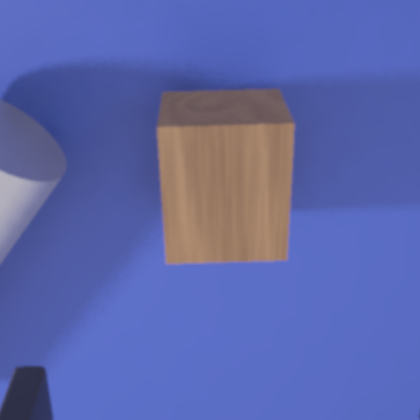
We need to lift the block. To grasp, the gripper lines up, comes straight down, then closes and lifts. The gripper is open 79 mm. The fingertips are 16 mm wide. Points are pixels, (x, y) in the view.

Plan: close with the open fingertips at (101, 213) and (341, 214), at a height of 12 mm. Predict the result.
It's held firmly, and lifts cleanly.
